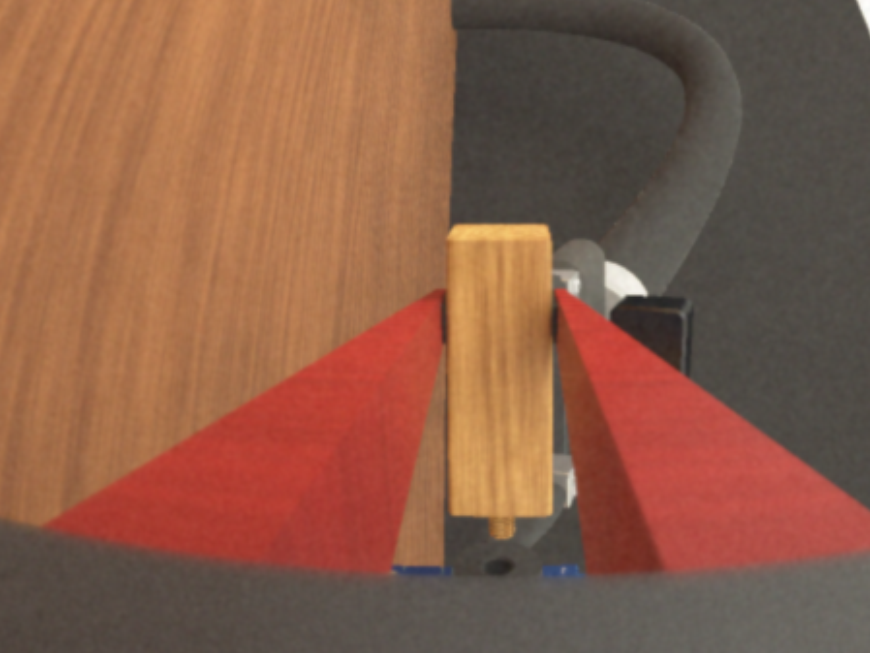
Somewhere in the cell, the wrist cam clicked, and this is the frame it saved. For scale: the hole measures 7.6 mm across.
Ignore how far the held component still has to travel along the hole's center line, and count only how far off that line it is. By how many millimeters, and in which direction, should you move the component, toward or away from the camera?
5 mm away from the camera
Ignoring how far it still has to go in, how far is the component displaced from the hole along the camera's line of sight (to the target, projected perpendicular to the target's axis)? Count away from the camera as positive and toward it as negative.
-5 mm
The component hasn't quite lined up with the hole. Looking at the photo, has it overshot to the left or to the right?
It has overshot to the right.
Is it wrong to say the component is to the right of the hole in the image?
No
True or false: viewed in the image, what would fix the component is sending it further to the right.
False
